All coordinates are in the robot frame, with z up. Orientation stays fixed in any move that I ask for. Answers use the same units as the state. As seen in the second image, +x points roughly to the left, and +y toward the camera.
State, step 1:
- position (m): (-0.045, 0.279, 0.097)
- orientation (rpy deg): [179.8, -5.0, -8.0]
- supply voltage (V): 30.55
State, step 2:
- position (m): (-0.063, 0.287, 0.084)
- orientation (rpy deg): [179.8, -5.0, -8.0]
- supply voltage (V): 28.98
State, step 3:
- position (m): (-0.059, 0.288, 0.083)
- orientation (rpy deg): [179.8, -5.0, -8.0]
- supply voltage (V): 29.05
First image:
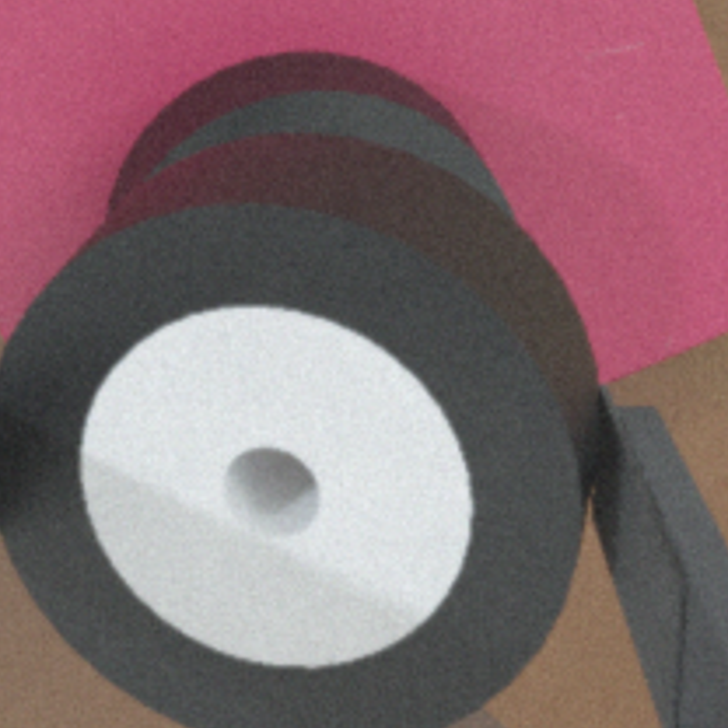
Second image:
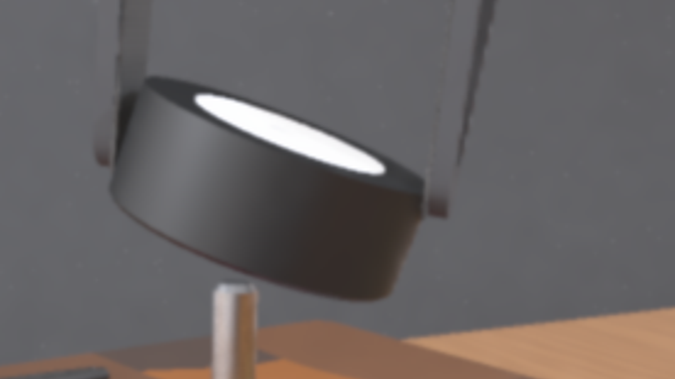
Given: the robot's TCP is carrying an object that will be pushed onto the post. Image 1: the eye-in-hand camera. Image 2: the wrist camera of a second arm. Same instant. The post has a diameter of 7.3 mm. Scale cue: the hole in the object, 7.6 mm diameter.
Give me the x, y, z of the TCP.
(-0.059, 0.288, 0.083)
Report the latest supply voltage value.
29.05 V
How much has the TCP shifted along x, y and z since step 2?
(0.004, 0.001, -0.001)
